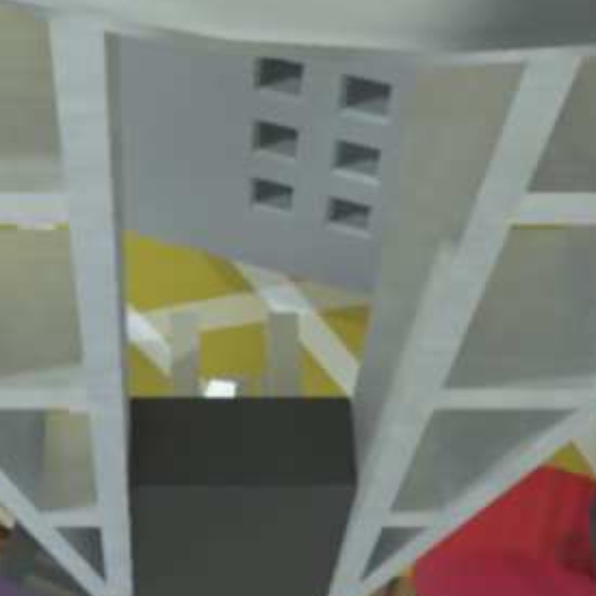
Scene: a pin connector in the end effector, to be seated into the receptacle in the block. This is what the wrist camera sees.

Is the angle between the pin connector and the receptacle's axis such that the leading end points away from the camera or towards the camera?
Away
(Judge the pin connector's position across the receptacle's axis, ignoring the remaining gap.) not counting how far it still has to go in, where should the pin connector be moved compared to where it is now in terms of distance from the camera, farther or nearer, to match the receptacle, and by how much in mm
nearer, 1.1 mm
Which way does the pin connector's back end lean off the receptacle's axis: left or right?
Right
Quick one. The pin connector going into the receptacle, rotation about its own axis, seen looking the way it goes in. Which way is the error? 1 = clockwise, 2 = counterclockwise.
1
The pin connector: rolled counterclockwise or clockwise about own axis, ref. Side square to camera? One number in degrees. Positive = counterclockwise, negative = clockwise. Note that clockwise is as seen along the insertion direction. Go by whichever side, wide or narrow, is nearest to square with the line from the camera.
-4
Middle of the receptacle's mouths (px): (316, 152)
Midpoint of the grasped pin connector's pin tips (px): (227, 379)
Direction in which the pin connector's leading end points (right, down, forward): [0.00, -0.88, 0.47]
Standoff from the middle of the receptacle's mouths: 3.89 cm
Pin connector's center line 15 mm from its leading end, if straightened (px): (190, 475)
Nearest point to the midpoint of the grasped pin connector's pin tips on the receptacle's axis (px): (228, 375)
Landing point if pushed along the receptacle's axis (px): (314, 157)
